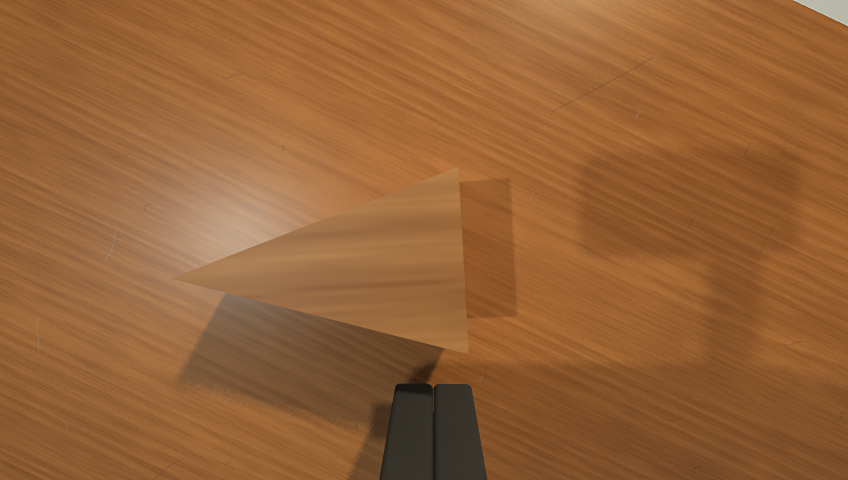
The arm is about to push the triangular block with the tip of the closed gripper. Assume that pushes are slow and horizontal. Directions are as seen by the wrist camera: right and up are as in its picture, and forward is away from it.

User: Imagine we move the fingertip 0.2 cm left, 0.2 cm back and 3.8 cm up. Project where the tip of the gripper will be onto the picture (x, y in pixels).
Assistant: (426, 285)

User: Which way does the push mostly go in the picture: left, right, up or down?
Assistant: up

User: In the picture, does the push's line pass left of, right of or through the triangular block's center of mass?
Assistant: Right of it

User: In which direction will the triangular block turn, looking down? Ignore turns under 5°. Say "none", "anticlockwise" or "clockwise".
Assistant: anticlockwise
